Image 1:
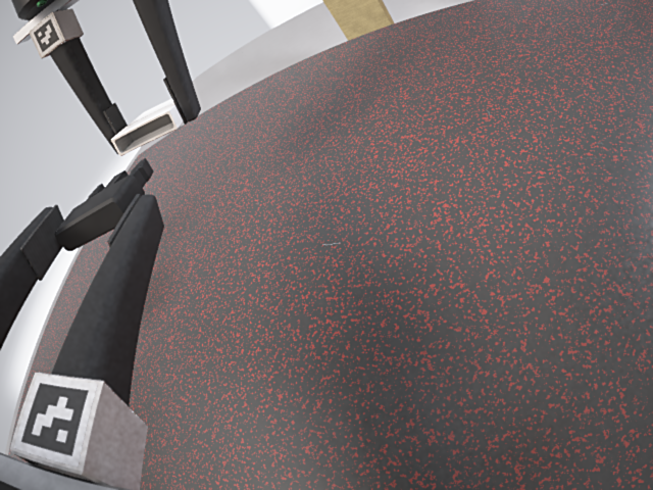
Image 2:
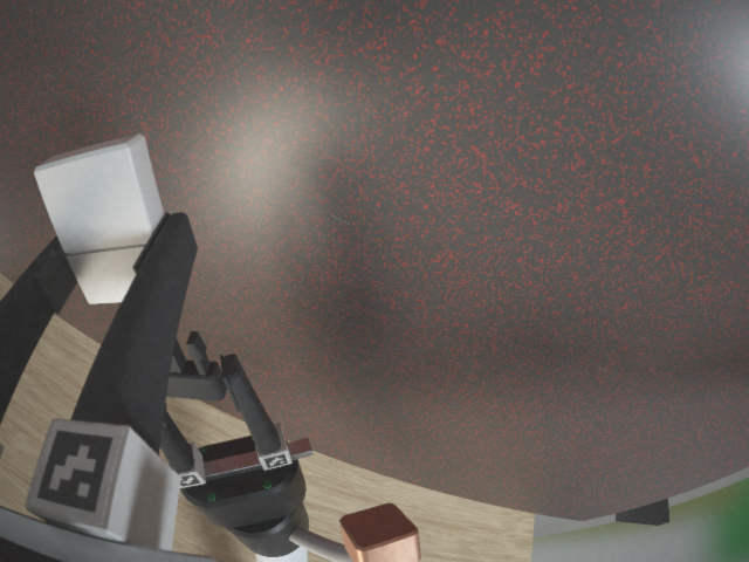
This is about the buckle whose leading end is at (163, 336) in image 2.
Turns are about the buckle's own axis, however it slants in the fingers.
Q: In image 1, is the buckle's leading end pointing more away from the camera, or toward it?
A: Away

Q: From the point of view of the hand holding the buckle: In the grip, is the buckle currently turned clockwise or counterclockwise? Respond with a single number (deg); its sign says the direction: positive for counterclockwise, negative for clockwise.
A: 19
